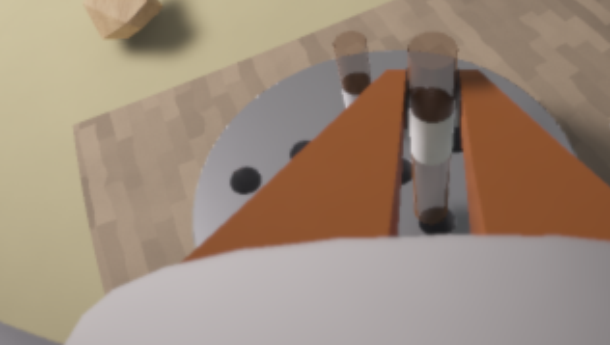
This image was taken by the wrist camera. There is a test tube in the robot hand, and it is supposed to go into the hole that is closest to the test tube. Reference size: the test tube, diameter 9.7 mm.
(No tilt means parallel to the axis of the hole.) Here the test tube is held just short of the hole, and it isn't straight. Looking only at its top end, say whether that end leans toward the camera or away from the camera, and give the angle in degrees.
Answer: Toward the camera, 3°
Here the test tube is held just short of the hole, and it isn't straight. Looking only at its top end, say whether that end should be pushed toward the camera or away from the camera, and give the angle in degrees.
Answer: Away from the camera, 3°
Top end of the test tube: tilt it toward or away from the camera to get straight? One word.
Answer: away
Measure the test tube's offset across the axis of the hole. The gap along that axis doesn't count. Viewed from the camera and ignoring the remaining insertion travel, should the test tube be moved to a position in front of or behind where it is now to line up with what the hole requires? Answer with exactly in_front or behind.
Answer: in_front
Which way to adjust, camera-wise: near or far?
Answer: Near.
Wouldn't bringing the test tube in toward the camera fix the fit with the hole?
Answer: Yes
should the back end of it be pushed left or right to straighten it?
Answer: left
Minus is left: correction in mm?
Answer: 2 mm
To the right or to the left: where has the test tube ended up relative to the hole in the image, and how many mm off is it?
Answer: To the left, 2 mm
